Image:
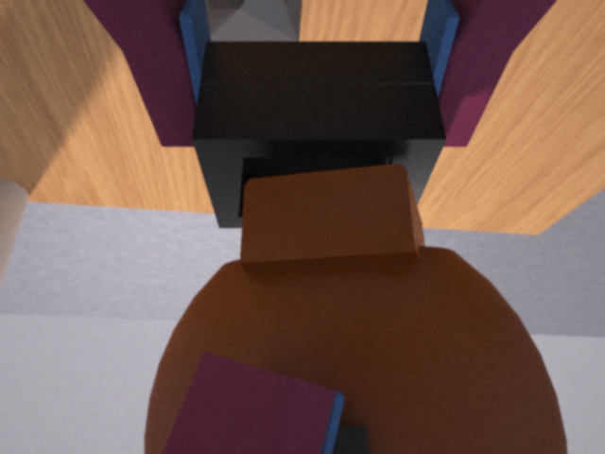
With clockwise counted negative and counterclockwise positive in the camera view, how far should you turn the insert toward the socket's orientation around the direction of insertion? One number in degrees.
-11.9°

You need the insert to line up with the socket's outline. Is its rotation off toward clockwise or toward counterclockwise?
It's off toward counterclockwise.

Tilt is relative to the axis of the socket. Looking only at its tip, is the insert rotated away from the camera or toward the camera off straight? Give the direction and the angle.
Toward the camera, 4.7°

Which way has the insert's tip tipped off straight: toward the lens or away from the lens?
Toward the lens, by 4.7°.

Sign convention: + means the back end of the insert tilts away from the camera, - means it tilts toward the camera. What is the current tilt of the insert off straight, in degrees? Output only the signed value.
+4.7

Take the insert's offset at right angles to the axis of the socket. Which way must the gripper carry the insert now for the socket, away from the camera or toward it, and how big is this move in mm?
Away from the camera, 5.3 mm.

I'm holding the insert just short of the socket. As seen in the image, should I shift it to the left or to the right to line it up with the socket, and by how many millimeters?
To the left, 2.7 mm

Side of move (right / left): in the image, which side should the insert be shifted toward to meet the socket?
Left

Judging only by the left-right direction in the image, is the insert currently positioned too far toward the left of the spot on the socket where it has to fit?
No
